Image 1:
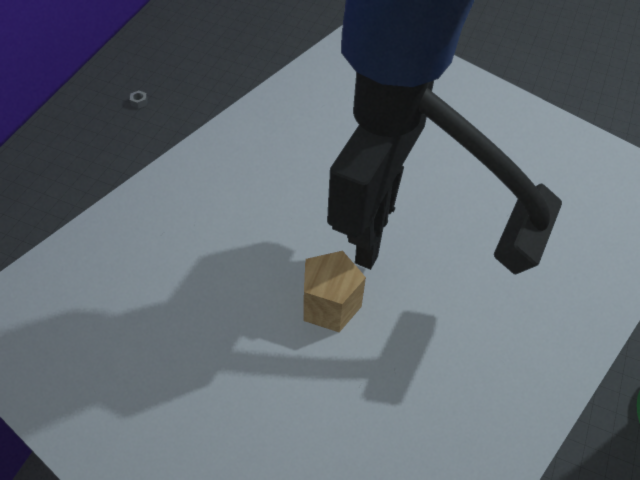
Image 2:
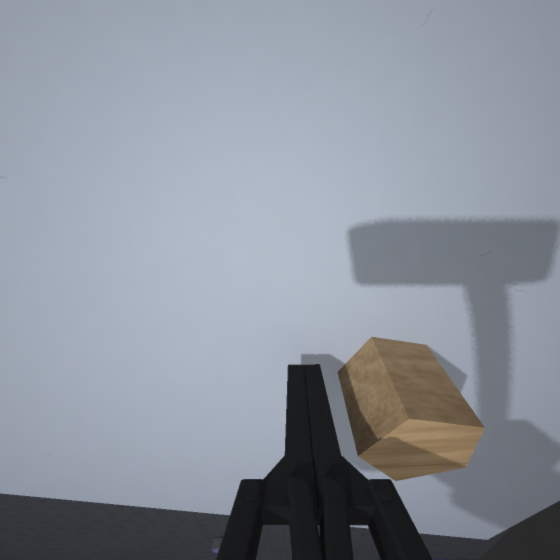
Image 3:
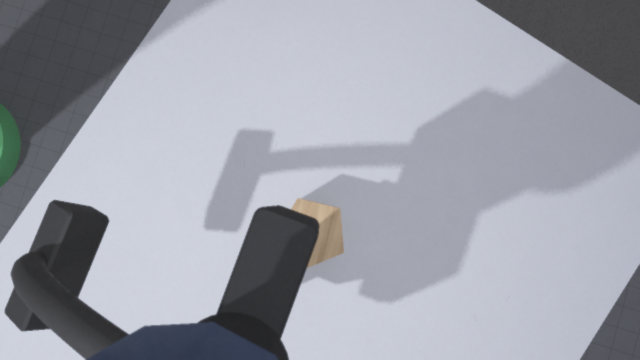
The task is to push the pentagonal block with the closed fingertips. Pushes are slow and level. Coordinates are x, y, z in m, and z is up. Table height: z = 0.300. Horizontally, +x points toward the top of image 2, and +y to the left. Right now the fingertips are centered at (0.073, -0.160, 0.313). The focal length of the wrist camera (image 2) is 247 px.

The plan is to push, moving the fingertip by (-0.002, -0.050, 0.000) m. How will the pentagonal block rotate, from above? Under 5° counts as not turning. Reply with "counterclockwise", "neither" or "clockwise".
clockwise

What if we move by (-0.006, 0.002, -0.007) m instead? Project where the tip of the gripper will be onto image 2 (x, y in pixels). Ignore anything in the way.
(298, 371)

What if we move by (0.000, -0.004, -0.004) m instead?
(311, 368)

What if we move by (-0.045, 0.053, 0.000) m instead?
(210, 426)
